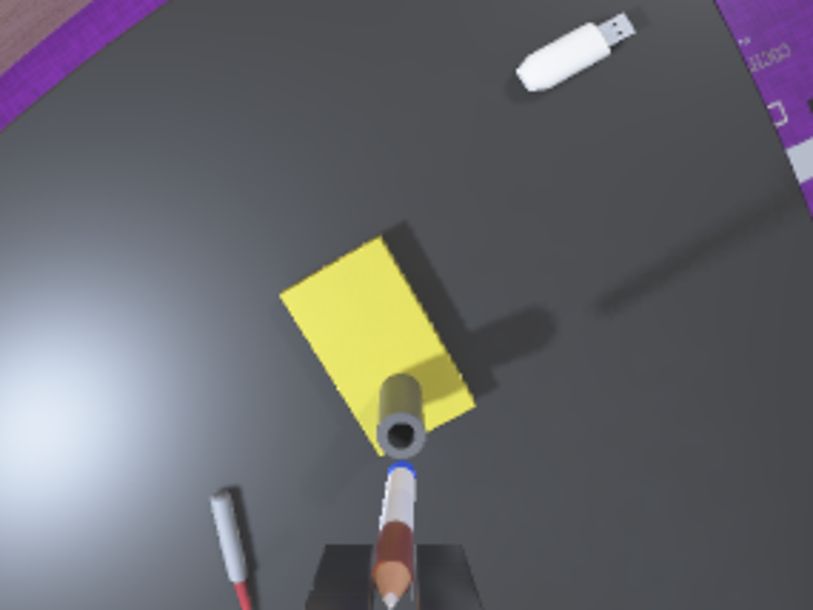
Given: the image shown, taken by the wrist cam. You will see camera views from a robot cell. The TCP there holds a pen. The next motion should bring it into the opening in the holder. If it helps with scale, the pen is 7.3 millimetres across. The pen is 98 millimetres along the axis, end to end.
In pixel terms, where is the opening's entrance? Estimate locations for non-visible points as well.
(401, 436)

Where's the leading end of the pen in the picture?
(401, 472)

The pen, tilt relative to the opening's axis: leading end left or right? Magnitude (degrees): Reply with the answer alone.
1° right

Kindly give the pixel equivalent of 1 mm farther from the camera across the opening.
3.0

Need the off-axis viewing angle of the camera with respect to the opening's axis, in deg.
20

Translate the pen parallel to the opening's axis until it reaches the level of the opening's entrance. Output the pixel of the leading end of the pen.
(401, 443)

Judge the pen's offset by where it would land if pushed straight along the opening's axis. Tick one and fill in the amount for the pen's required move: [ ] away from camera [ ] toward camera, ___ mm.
Toward camera, 2 mm

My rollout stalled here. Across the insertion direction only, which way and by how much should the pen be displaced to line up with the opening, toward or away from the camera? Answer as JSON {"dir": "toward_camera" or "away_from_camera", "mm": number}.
{"dir": "toward_camera", "mm": 2}

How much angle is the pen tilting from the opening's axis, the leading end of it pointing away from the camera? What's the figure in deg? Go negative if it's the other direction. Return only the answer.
10

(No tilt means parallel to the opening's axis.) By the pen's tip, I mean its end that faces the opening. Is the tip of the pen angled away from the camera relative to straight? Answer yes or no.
yes

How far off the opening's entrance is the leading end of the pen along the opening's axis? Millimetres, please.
Unclear at this size: probably 11 to 36 mm. A closer look would settle it.

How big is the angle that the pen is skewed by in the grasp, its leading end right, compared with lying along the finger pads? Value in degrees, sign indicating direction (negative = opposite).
2

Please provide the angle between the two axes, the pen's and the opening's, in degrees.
10
